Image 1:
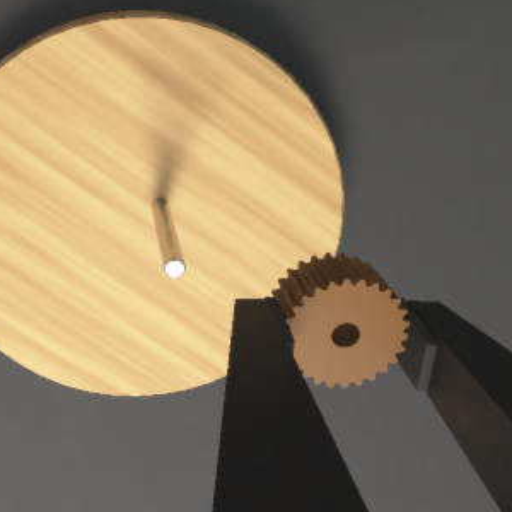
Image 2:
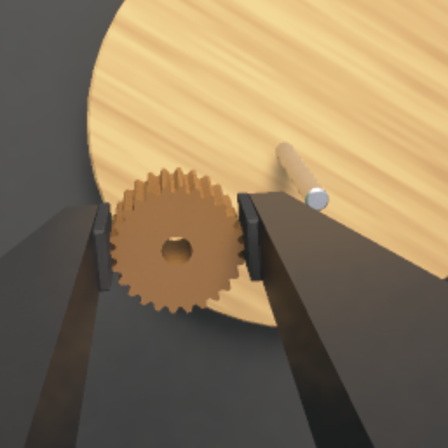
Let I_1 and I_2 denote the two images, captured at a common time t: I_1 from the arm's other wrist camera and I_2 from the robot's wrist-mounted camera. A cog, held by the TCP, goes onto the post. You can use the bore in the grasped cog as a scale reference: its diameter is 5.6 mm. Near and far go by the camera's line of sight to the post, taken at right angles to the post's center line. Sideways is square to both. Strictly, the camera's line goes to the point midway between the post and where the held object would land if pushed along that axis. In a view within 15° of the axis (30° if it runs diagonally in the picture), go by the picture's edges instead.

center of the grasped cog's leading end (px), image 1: (327, 305)
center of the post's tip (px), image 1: (175, 269)
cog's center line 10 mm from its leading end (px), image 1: (342, 330)
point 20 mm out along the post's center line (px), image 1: (185, 314)
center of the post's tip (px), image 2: (317, 200)
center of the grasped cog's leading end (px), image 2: (174, 227)
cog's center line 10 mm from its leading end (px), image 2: (176, 247)
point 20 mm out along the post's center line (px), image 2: (341, 236)
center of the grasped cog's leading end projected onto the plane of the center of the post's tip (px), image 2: (173, 204)
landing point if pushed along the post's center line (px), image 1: (309, 276)
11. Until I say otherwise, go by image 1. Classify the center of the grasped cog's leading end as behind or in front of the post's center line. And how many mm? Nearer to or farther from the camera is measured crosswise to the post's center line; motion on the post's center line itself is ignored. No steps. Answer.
behind, 14 mm
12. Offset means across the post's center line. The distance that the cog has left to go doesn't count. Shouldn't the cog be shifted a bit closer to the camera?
Yes
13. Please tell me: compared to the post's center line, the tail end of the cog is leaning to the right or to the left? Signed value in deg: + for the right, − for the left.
0.0
